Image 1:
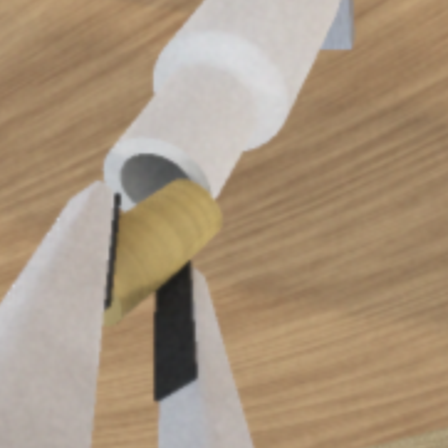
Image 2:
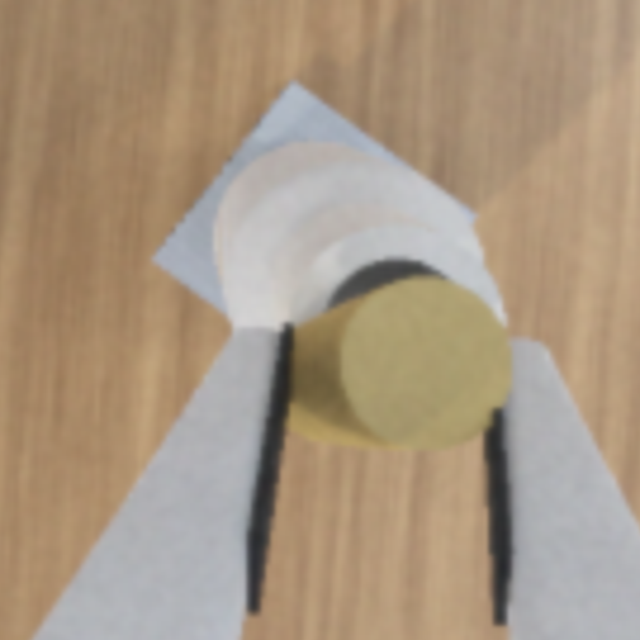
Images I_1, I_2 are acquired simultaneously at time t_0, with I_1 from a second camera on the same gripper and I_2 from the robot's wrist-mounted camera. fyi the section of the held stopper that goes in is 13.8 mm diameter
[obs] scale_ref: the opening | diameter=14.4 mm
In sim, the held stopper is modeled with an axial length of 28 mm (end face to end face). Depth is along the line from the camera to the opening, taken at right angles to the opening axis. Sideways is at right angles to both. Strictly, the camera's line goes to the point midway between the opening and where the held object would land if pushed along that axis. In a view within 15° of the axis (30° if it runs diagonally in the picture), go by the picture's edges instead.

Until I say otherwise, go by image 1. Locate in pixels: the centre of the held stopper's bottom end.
(193, 208)

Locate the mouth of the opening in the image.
(156, 185)

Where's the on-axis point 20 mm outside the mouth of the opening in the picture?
(109, 251)

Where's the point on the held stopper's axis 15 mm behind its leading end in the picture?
(138, 251)

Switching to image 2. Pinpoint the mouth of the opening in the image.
(396, 329)

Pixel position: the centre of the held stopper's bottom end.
(329, 379)

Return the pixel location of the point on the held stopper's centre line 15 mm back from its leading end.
(379, 372)

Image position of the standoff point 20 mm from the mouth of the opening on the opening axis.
(428, 363)

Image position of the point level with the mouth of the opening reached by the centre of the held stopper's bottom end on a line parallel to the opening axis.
(327, 376)

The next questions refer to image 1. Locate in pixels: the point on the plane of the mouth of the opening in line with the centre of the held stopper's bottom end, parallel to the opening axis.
(197, 201)

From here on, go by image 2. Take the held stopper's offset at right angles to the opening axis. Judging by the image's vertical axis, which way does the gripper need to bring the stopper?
Up

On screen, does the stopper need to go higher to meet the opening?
Yes

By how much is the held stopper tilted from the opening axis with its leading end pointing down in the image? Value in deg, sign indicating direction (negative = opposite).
12.8

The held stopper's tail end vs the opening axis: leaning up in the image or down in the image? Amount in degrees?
12.8° up

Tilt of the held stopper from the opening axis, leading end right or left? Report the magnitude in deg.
11.4° left
